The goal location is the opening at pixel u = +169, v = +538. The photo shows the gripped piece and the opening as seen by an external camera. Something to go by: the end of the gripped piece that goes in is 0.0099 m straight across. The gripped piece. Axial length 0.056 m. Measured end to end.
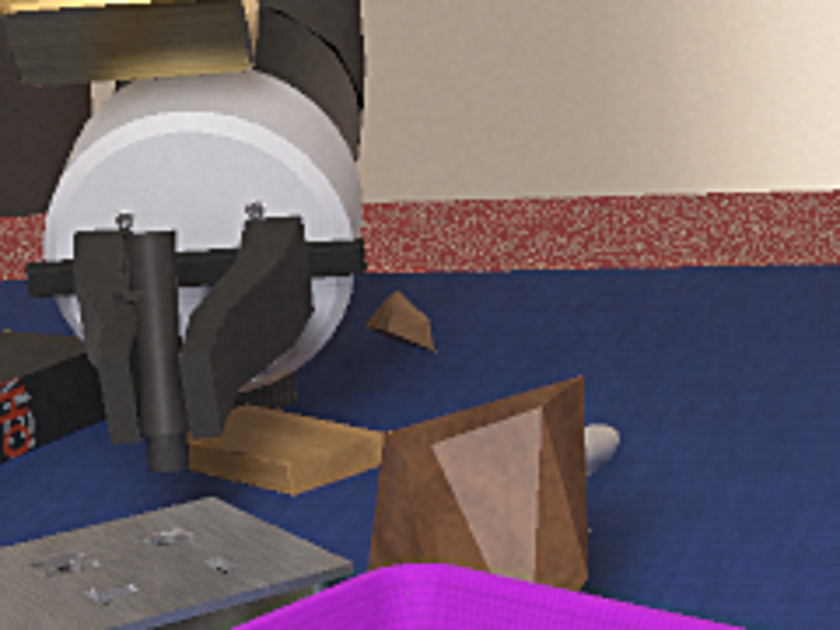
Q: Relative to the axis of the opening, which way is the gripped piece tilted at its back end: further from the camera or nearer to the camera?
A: further
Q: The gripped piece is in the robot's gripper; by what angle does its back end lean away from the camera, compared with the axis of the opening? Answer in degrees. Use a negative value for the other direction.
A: 9
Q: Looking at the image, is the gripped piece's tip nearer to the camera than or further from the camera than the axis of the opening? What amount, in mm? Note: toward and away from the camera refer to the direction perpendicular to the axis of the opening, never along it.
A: Can't tell exactly from this view: probably between 4.0 mm further and 16.0 mm further. A closer look or another angle would help.
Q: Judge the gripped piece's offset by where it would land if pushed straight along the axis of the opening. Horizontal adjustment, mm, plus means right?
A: -1.6 mm
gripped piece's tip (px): (169, 469)
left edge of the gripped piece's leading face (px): (149, 471)
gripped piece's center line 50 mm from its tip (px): (151, 258)
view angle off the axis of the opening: 73 degrees
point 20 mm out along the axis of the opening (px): (161, 456)
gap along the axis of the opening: 13.6 mm
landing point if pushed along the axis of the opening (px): (175, 523)
